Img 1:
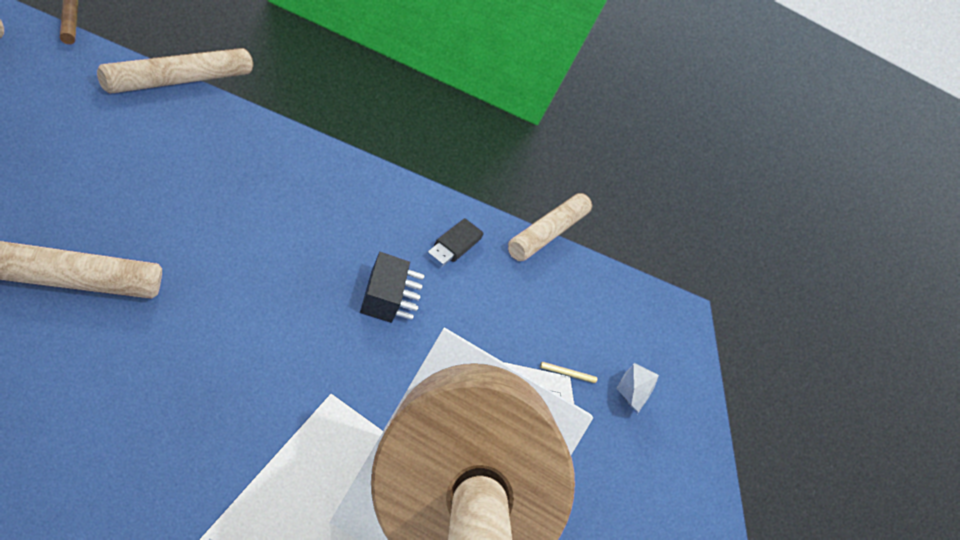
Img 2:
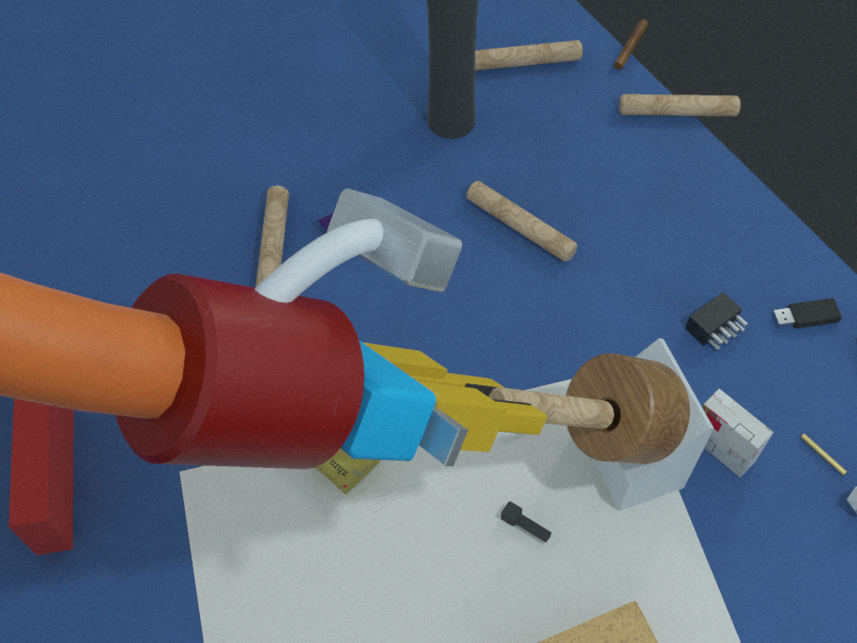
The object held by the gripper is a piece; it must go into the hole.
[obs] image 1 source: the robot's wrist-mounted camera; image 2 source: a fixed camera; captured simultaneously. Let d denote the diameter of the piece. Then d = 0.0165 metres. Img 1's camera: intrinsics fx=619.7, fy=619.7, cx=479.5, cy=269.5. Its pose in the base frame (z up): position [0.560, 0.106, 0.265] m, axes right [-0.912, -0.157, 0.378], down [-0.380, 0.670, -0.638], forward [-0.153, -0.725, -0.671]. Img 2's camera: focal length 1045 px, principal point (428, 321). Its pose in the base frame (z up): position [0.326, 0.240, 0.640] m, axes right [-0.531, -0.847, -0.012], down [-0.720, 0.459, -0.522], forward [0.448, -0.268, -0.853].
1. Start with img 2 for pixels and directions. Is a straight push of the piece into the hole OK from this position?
Yes. It's lined up and straight, so push it straight in.
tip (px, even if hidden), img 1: (479, 501)
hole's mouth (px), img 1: (479, 498)
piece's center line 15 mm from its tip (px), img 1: (479, 521)
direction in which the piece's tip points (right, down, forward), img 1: [0.00, 0.00, 1.00]
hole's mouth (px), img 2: (606, 415)
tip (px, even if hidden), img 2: (603, 414)
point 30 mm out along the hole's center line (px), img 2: (574, 411)
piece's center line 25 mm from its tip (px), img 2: (577, 411)
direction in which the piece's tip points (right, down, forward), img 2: [0.70, 0.13, 0.70]
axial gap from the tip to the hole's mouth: 2 mm
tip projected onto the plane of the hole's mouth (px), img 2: (606, 415)
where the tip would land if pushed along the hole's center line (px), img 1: (479, 498)
